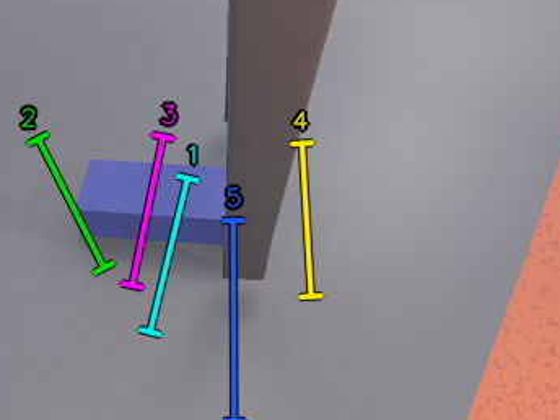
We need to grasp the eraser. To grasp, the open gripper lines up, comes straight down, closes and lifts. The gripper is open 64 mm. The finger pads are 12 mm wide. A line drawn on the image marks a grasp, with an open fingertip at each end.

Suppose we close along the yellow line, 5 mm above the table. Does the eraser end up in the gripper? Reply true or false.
false
